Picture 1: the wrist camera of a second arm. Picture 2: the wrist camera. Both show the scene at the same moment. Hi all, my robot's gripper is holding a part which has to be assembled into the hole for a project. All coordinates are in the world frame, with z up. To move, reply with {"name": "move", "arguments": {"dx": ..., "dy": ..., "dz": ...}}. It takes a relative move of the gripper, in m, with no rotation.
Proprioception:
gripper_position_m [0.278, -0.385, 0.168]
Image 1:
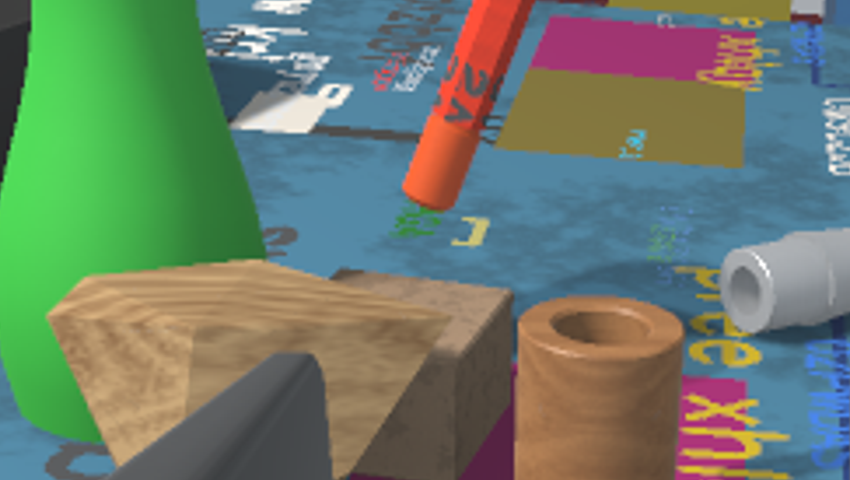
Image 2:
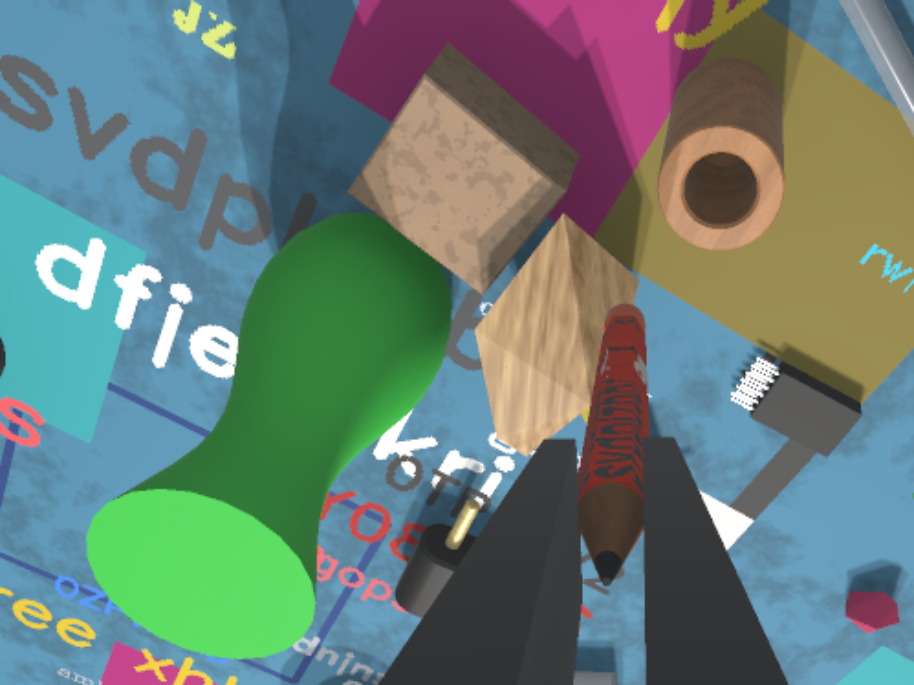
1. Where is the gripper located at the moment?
[0.278, -0.385, 0.168]
